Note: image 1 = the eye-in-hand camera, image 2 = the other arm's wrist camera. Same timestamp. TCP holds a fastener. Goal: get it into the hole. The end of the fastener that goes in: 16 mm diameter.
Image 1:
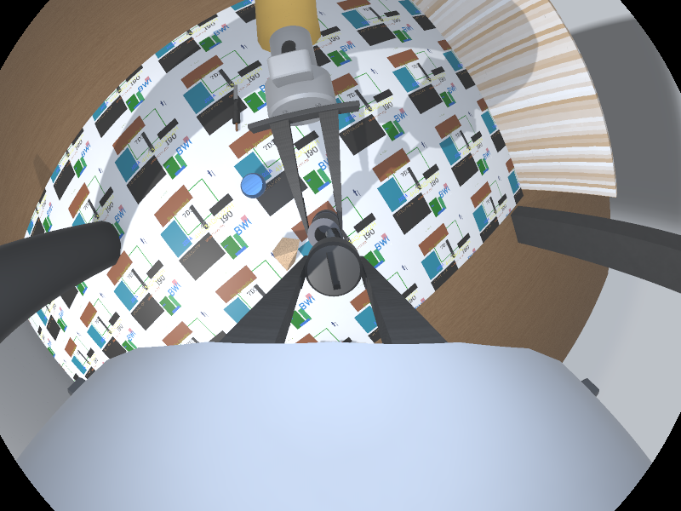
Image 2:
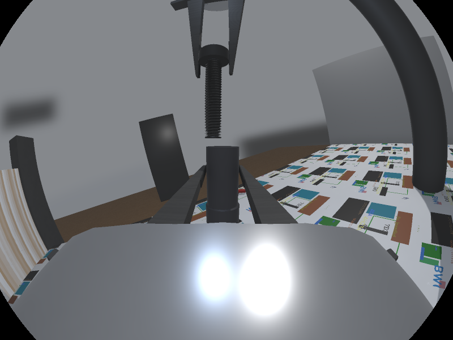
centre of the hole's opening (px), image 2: [222, 146]
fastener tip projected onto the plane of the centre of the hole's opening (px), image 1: [333, 234]
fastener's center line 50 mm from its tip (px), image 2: [213, 86]
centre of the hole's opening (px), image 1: [323, 234]
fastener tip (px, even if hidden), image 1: [333, 236]
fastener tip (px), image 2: [213, 138]
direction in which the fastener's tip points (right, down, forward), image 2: [0.00, 0.99, 0.17]
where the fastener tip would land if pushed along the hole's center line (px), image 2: [213, 146]

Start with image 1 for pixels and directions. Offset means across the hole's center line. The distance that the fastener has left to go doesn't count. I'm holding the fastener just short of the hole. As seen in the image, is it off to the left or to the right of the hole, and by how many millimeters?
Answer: To the right, 8.9 mm
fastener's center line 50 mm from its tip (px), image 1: [333, 250]
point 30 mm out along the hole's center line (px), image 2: [222, 114]
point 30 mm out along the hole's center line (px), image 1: [322, 241]
